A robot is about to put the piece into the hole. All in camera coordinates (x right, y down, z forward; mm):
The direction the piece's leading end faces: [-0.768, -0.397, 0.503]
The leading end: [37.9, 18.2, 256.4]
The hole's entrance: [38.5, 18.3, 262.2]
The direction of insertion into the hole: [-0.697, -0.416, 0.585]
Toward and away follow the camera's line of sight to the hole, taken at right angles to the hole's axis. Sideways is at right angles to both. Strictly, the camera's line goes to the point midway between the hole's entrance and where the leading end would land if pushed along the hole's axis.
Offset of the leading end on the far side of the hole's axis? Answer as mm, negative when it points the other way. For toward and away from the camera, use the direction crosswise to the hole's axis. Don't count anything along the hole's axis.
-5.0

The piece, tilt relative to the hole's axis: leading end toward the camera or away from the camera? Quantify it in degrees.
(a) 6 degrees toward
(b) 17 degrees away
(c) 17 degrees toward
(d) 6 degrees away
a

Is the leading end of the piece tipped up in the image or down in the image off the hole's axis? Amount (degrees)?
3 degrees down
